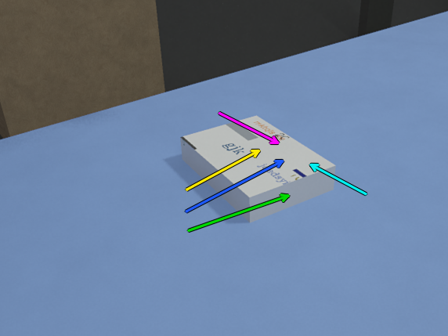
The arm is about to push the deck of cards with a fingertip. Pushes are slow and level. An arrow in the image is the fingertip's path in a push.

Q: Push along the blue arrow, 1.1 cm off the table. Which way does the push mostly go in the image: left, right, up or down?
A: right

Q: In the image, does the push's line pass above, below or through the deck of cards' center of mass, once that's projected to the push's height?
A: Below it

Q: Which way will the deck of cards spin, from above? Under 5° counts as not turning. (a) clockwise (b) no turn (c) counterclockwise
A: c
